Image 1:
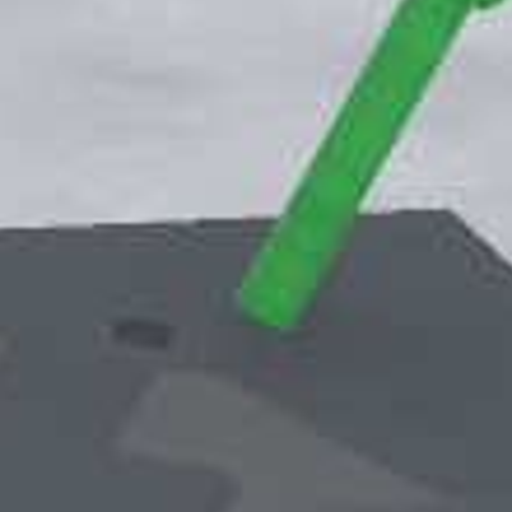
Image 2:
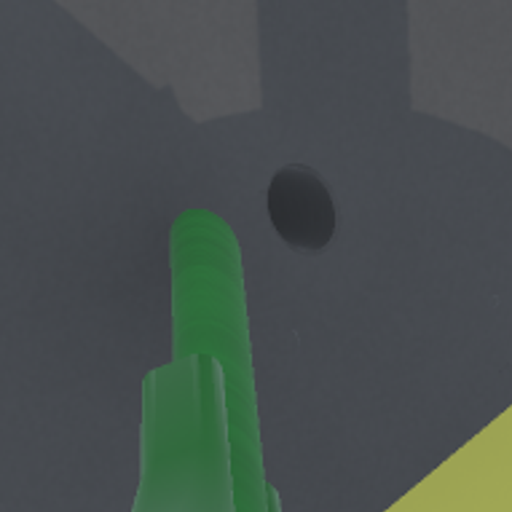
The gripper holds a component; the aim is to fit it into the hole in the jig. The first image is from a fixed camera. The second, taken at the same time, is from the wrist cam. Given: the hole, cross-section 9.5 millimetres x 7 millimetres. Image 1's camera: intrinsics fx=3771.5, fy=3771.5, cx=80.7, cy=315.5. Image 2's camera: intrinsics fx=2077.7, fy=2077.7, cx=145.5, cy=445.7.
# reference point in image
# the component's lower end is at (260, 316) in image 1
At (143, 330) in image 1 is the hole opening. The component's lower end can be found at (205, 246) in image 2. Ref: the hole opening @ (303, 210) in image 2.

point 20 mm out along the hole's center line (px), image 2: (395, 225)
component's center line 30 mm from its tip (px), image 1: (395, 77)
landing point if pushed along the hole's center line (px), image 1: (258, 339)

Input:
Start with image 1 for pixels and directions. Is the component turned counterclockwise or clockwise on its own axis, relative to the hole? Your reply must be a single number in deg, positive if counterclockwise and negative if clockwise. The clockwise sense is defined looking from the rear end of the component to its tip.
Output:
-3
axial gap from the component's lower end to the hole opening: 0.3 cm
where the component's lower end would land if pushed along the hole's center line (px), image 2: (194, 244)

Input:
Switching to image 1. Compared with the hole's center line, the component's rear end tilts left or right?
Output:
right

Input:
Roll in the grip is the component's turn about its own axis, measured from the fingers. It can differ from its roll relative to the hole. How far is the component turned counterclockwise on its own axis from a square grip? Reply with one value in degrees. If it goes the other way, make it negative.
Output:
5
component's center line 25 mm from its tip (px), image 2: (212, 350)

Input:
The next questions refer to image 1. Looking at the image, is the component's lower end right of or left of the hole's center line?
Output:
right

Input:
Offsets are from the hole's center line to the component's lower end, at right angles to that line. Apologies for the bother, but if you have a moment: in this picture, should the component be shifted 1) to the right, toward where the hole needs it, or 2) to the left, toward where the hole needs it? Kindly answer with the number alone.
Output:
2

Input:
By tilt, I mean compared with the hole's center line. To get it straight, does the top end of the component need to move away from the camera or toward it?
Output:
Toward

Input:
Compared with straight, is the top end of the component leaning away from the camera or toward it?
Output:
Away
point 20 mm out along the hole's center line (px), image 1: (156, 158)
